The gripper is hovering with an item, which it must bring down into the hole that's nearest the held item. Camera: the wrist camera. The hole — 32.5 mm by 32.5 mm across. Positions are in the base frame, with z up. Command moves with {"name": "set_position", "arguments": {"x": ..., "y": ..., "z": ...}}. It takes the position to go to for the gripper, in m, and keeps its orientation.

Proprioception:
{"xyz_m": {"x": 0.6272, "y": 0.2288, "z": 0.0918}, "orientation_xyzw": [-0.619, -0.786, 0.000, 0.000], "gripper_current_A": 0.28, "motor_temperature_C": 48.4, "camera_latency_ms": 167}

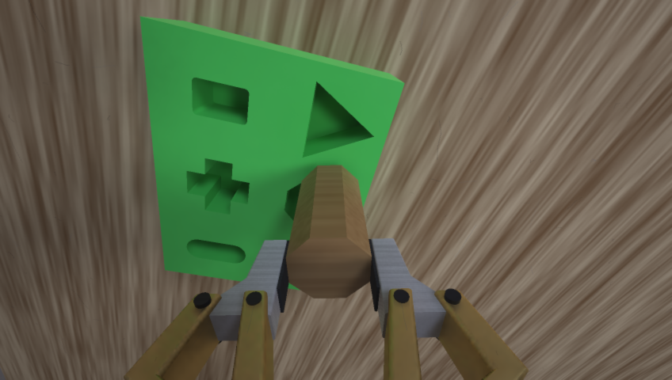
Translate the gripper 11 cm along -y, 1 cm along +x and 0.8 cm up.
{"name": "set_position", "arguments": {"x": 0.6372, "y": 0.1188, "z": 0.0998}}
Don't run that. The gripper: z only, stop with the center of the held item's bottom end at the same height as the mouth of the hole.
{"name": "set_position", "arguments": {"x": 0.6272, "y": 0.2288, "z": 0.0880}}
